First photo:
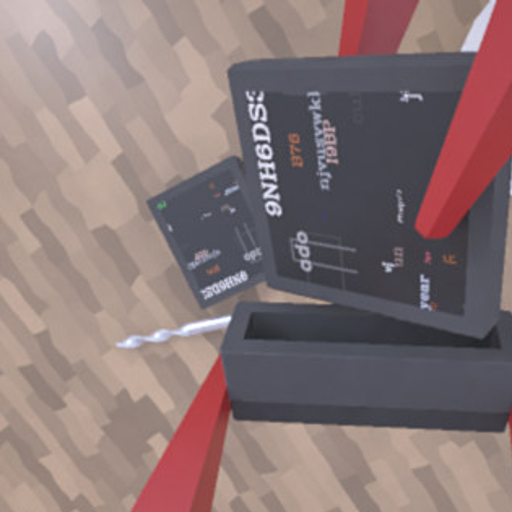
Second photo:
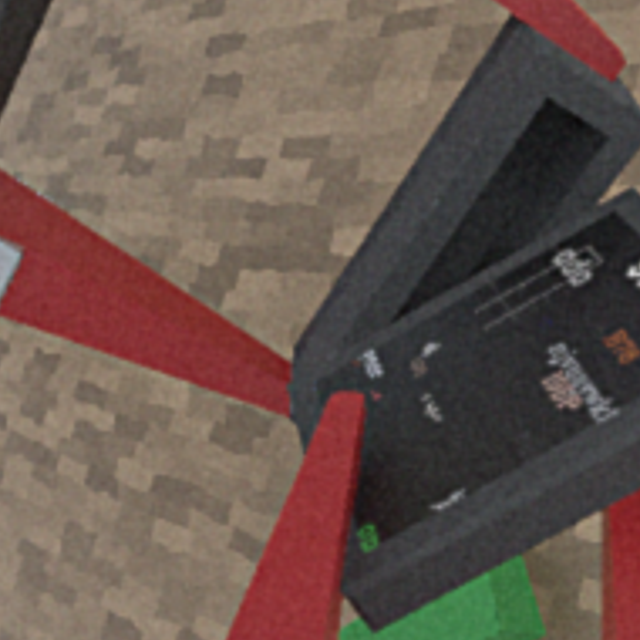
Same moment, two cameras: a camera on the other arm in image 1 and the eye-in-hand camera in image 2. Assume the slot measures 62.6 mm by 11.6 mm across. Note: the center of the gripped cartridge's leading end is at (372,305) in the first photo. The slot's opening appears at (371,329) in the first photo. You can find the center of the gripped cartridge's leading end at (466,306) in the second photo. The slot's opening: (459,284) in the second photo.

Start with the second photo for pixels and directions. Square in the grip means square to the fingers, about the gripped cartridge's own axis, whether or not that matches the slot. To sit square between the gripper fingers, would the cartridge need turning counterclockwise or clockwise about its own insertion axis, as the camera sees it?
Clockwise
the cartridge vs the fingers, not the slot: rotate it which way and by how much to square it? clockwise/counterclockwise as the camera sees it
clockwise, 28°
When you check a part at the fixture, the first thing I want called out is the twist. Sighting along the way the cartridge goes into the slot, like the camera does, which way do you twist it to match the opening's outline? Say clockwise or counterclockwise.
counterclockwise
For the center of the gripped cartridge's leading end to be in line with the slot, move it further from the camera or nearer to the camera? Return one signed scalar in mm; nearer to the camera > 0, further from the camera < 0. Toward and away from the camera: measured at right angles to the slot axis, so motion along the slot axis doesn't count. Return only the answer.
0.4
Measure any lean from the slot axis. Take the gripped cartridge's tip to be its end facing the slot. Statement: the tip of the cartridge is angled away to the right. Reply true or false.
false
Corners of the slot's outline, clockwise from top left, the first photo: (251,311), (495,320), (502,349), (242,339)
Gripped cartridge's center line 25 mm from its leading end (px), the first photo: (366,201)
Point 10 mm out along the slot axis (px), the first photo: (372,295)
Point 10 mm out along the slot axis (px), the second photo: (465,313)
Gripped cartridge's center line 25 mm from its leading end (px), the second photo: (512,385)
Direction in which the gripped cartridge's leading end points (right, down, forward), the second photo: [-0.20, -0.54, 0.82]
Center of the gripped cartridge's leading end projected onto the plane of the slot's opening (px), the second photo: (461,286)
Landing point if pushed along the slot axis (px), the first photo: (371,328)
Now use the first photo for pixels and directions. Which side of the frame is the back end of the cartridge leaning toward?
Left
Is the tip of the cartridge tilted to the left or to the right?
The tip is tilted to the right.
